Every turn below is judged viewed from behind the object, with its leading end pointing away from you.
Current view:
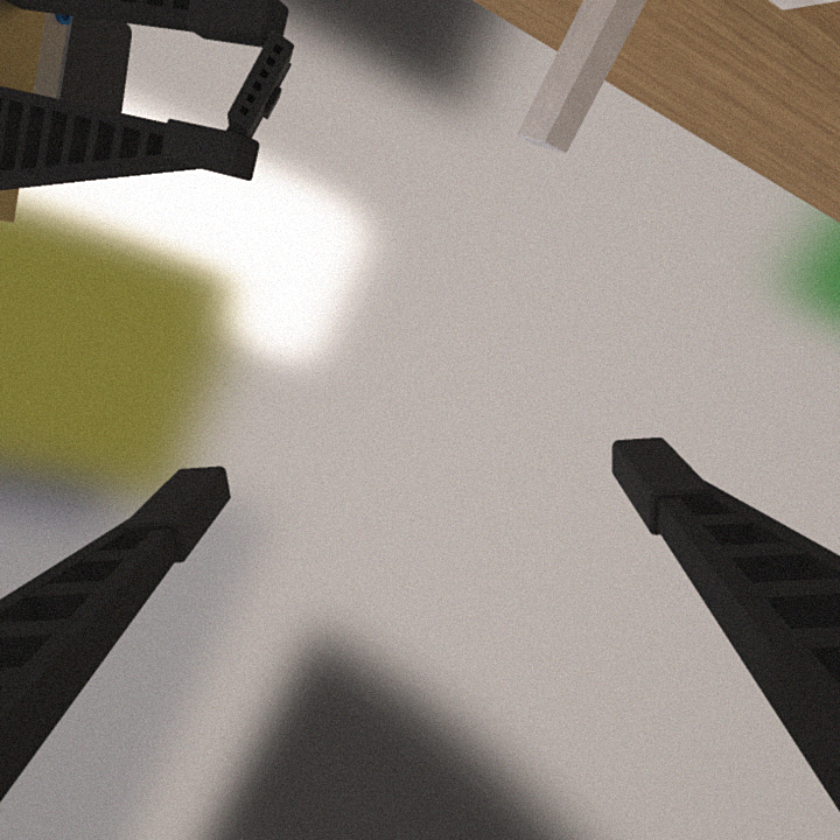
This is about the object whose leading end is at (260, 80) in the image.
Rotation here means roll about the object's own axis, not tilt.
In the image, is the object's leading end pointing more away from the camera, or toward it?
toward

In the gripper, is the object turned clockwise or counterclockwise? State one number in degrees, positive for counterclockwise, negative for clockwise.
16
